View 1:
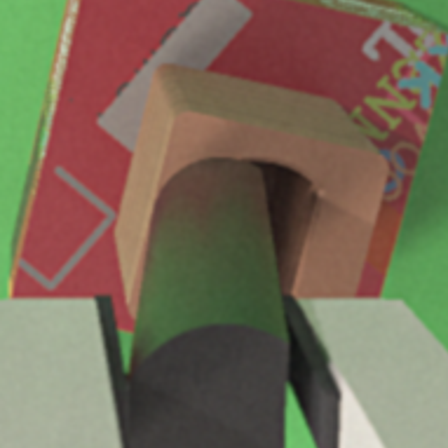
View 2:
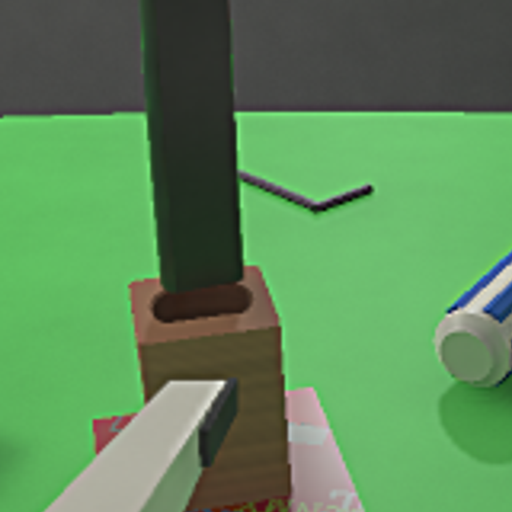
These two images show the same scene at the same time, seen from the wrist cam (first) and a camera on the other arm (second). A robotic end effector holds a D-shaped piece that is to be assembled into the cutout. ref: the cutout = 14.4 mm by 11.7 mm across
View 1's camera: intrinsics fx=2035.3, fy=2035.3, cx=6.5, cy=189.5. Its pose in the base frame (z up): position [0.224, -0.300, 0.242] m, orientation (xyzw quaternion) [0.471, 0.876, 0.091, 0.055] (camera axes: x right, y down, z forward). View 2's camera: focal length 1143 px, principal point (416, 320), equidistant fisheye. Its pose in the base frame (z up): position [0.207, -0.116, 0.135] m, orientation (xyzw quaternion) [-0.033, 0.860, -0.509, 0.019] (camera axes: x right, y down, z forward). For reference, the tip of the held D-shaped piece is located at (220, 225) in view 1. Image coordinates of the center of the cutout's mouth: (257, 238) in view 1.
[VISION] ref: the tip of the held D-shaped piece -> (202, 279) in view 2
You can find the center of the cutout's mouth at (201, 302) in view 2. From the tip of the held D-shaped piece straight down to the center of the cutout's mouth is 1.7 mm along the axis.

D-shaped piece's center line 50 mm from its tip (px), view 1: (223, 363)
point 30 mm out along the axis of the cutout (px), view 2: (183, 104)
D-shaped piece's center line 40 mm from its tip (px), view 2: (184, 8)
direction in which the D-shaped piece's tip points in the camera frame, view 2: [0.01, 0.92, 0.39]
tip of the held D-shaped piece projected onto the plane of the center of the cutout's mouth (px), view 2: (203, 289)
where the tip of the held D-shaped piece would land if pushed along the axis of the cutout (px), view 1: (218, 220)
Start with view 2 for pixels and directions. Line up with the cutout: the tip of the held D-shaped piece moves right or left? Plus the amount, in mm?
left, 1 mm
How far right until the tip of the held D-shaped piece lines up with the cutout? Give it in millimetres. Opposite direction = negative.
-1
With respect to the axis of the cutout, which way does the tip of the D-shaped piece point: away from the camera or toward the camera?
toward
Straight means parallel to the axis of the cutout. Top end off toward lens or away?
away
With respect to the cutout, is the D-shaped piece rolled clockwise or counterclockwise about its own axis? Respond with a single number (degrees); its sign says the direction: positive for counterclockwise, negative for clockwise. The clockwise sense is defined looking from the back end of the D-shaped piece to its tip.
12.7
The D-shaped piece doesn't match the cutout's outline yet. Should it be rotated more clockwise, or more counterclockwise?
It should be rotated more clockwise.
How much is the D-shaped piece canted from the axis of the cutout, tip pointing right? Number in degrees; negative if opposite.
-0.9
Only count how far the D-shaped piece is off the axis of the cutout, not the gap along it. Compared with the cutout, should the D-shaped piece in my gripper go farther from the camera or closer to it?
It should go closer to the camera.
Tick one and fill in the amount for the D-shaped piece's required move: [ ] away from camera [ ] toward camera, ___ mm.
Toward camera, 4 mm
